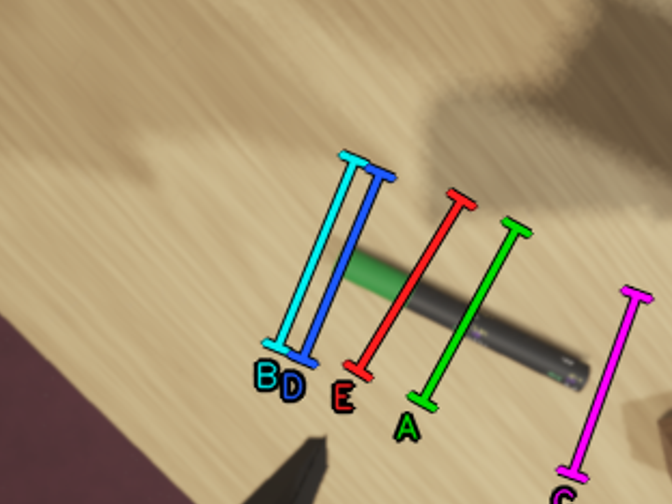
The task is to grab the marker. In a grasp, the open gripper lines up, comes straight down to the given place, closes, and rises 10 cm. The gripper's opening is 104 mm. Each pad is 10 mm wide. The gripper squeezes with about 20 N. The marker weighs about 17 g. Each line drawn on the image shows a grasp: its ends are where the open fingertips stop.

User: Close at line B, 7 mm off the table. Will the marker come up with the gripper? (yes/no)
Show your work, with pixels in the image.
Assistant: Open fingertips: (277, 347) and (354, 159)
Way in: clear.
Between the pads: nothing. They close 6 mm to the side of it.
Answer: no
